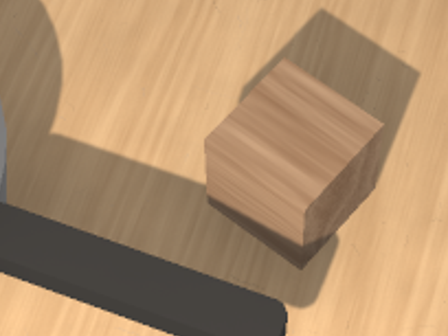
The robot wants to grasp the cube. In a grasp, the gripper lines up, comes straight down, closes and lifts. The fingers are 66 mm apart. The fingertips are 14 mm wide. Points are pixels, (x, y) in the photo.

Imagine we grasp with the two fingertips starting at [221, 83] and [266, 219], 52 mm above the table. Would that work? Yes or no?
No
